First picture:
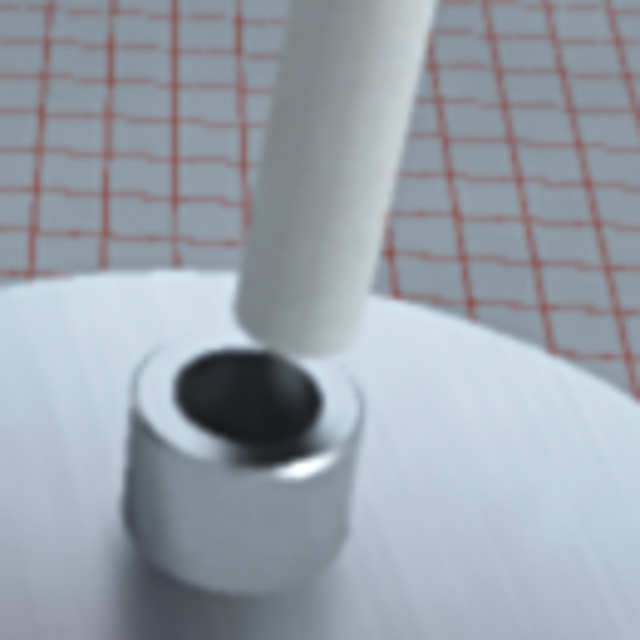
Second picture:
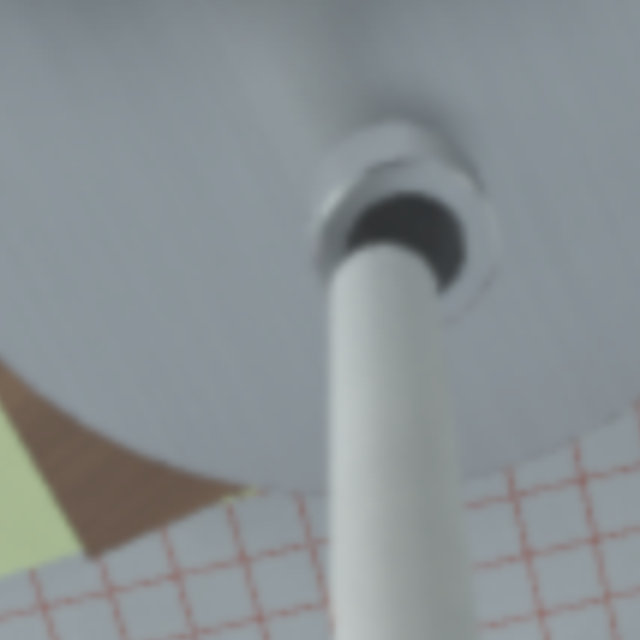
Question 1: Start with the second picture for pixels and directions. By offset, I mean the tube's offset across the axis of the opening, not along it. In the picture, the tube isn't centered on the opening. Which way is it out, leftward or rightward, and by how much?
Leftward, 2.6 mm

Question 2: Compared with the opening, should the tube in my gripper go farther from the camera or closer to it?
It should go closer to the camera.

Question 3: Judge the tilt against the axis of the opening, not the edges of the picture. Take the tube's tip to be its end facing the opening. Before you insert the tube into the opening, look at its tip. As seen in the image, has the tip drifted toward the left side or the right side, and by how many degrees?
The right side, 4 degrees
